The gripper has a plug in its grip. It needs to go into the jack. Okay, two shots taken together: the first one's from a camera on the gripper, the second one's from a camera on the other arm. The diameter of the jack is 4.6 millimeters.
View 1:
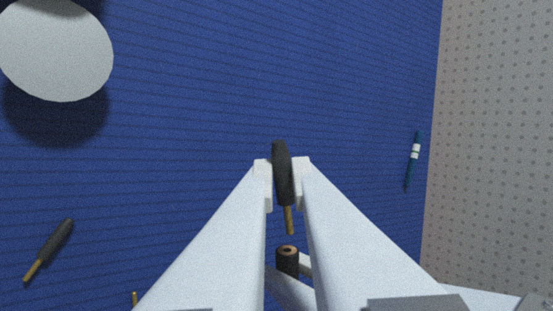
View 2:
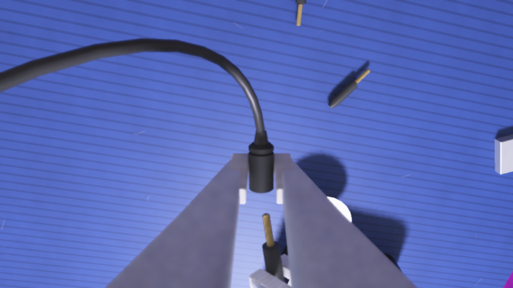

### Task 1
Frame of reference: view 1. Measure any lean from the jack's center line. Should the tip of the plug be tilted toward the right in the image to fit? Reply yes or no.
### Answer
no
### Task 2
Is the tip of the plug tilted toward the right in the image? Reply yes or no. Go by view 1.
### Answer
yes
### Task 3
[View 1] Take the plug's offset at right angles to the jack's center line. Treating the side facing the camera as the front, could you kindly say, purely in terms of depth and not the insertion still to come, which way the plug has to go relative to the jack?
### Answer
Toward the back
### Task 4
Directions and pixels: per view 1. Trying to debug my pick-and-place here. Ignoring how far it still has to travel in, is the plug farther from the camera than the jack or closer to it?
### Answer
Closer
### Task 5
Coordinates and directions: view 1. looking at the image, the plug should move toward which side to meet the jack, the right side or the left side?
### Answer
the left side
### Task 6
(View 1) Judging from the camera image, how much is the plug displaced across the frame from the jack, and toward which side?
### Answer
1.6 mm toward the right
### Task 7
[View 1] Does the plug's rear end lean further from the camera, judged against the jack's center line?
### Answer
no
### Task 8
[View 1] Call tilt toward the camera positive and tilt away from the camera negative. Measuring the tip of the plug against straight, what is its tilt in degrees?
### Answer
-5°
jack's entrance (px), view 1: [287, 250]
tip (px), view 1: [290, 233]
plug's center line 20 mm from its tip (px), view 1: [285, 198]
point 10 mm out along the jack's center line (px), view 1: [287, 232]
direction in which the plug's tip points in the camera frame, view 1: [0.12, 0.93, 0.34]
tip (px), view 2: [265, 214]
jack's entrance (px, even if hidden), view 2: [261, 188]
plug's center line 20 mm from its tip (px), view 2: [271, 248]
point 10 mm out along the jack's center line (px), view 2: [261, 206]
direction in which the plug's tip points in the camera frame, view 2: [-0.14, -0.96, -0.26]
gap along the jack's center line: 12.0 mm
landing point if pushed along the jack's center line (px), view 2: [265, 192]
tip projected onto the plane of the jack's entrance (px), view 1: [290, 255]
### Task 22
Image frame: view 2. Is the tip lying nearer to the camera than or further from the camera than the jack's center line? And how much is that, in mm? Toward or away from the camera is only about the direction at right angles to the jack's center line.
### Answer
4.5 mm nearer
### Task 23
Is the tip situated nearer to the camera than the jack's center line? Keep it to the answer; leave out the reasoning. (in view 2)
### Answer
yes
